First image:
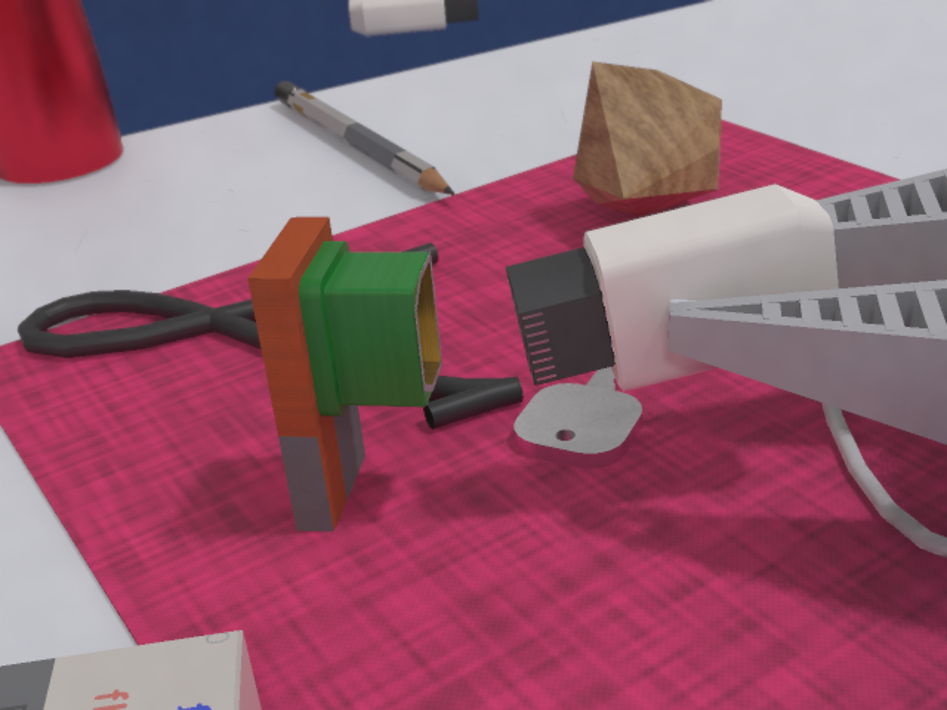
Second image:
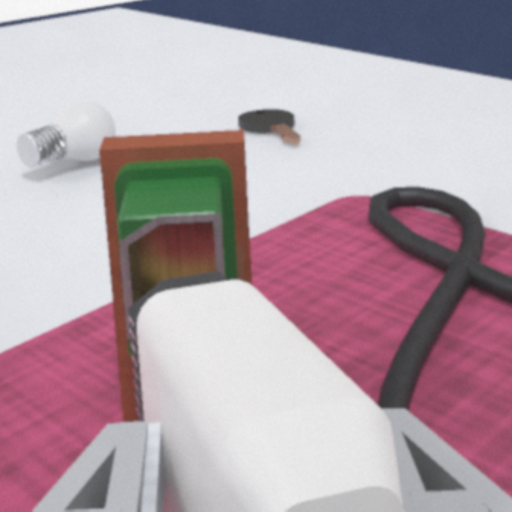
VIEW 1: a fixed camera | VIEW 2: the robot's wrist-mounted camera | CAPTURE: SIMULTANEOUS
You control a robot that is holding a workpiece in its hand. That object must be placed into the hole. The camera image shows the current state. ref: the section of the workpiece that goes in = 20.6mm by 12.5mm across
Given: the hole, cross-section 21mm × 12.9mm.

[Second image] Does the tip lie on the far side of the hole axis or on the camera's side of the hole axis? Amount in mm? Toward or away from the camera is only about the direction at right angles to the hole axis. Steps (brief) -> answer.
The second image: tip at (178, 352), hole at (174, 288)
The first image: tip at (521, 333), hole at (428, 329)
Let g be the gap along the axis, d the offset away from the second image's camera, and s the offset to the right in the second image
s ≈ 1.2 mm
In the second image it looks 8.3 mm out along the axis: 0.45 g + 0.89 d - 0.01 s = 8.3
In the first image it looks 16.4 mm out along the axis: 0.98 g + 0.08 d + 0.2 s = 16.4
Solving: g = 16.4 mm, d = 1.0 mm
So: far side, 1.0 mm
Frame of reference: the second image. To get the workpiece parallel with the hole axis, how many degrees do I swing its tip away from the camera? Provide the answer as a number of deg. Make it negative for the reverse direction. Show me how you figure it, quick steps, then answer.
Tip at (178, 352)
30 mm back along its center line: (245, 460)
If it were straight, that would be at (169, 510)
The difference has a component of 45.0 px towards the camera
At about 8.52 px/mm, that's 45.0 / 8.52 = 5.3 mm
Its back end leans asin(5.3 / 30) = 10° that way, so its tip points away from the camera
So: -10
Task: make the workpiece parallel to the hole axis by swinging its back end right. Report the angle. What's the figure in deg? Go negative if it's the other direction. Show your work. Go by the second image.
Tip at (178, 352)
30 mm back along its center line: (245, 460)
If it were straight, that would be at (169, 510)
The difference has a component of 73.2 px right
At about 9.86 px/mm, that's 73.2 / 9.86 = 7.4 mm
Its back end leans asin(7.4 / 30) = 14° that way, so its tip points left
So: -14
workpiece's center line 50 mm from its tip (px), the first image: (799, 263)
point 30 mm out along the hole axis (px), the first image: (598, 331)
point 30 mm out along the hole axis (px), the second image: (165, 405)
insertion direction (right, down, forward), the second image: [0.00, -0.23, 0.97]
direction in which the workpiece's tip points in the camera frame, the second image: [-0.26, -0.07, 0.96]
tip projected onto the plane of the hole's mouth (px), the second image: (181, 294)
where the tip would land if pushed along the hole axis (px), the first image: (430, 332)
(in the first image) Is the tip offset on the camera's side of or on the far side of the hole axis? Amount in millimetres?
far side, 1.5 mm
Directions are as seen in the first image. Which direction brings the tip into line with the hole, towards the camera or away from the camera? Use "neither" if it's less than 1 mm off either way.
towards
